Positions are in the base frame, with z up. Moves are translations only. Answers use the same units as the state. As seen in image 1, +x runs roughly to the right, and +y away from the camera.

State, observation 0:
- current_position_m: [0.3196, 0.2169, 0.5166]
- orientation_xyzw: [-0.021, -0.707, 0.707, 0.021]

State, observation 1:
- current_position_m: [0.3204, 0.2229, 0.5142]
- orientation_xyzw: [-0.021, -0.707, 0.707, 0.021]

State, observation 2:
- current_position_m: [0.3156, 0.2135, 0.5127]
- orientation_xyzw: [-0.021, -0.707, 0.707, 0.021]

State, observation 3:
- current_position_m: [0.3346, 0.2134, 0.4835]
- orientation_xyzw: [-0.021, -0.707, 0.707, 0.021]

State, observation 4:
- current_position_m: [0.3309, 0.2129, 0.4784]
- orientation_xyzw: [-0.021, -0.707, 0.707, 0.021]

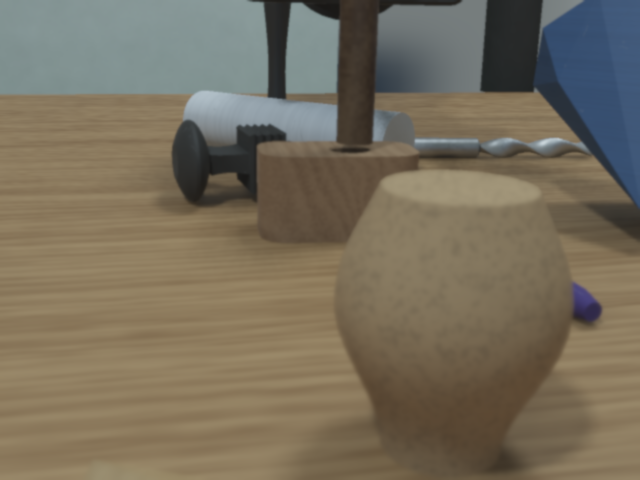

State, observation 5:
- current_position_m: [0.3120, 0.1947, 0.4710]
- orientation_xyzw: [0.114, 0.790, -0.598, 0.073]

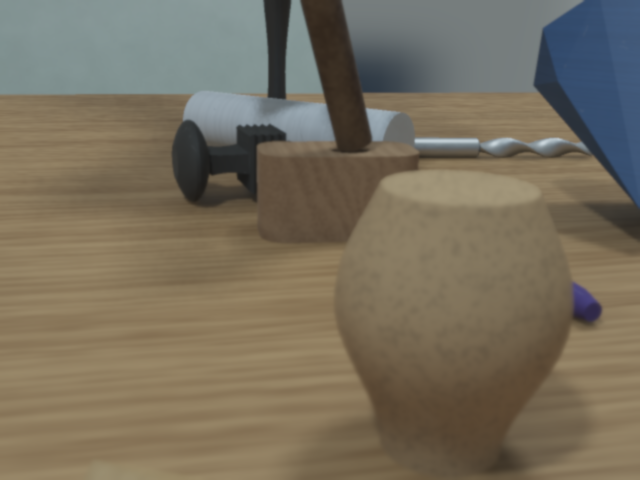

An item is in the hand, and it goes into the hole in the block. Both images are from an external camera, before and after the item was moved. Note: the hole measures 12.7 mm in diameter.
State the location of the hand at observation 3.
[0.3346, 0.2134, 0.4835]
